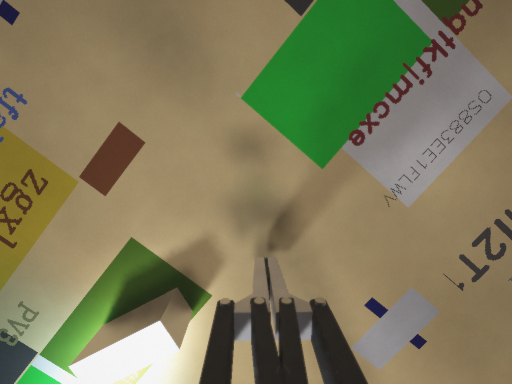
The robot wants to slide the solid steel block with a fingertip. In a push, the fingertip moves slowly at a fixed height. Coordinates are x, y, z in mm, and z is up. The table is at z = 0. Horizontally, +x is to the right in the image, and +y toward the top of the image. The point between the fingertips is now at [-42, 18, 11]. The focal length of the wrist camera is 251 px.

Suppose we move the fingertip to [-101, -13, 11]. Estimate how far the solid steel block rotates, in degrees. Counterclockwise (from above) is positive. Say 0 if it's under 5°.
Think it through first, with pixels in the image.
The push goes from [265, 267] to [177, 312].
In the image, it goes mostly left.
The center of mass is at [137, 336]. Projected to the push's height, it's at [141, 330].
The push's line passes through the center of mass.
Pushing left, through the center of mass, slides it with almost no turn.
Answer: 0

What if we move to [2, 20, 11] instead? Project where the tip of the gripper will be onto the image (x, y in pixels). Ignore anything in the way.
[332, 264]
